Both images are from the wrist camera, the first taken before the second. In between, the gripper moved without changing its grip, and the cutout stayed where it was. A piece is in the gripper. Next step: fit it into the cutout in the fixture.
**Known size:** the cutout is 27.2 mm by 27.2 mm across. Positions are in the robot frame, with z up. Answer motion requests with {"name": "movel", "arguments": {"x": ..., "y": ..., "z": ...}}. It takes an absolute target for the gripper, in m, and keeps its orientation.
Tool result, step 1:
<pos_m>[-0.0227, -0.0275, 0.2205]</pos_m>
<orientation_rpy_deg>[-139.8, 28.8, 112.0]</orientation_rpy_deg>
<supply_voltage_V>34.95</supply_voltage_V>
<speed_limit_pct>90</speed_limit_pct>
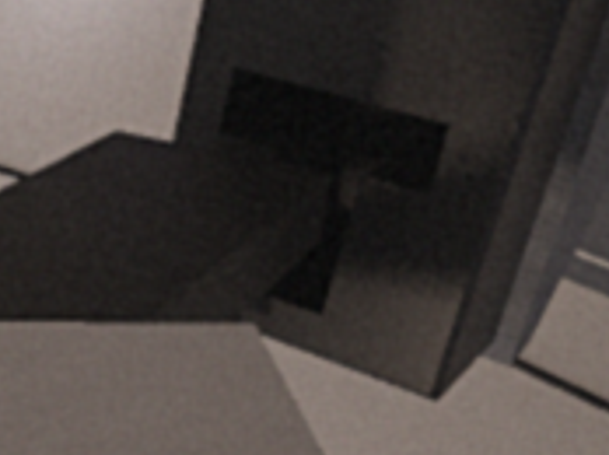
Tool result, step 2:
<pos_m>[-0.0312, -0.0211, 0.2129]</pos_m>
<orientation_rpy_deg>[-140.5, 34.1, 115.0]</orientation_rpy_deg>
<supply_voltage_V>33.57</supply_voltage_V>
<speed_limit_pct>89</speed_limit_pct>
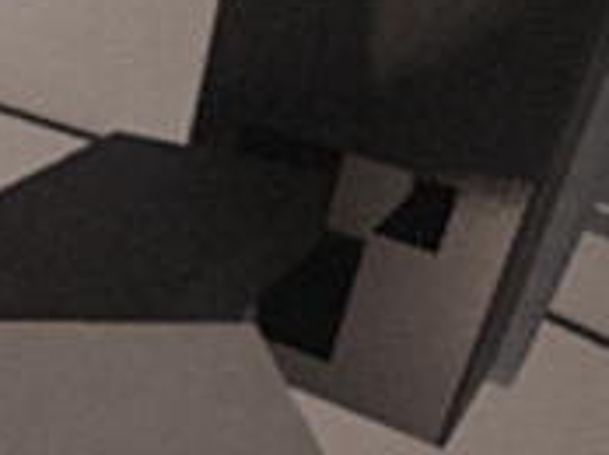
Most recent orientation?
[-140.5, 34.1, 115.0]
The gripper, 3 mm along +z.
{"name": "movel", "arguments": {"x": -0.0312, "y": -0.0211, "z": 0.2159}}
